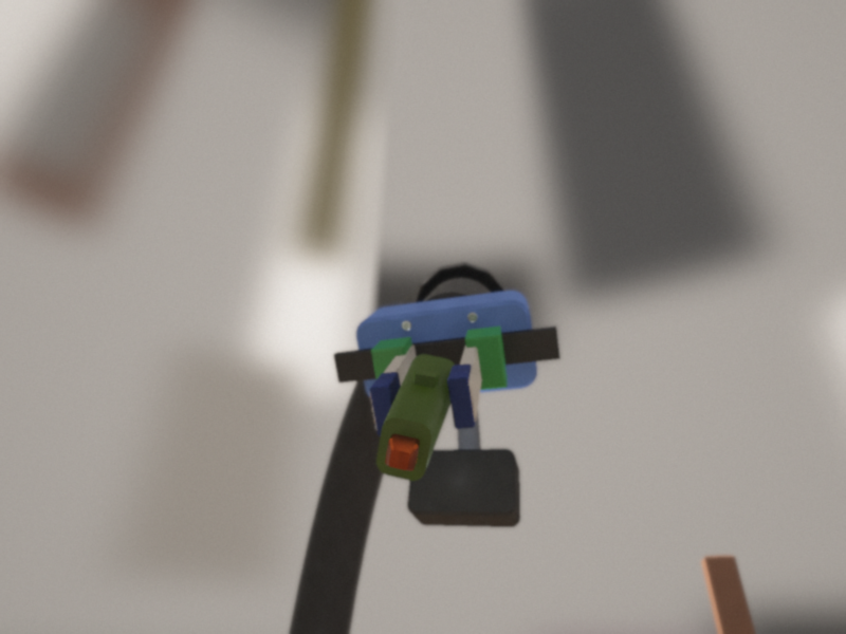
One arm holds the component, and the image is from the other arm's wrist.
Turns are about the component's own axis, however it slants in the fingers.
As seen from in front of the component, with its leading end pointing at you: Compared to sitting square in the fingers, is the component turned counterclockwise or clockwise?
Clockwise
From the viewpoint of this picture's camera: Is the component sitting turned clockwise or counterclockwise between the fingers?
Clockwise
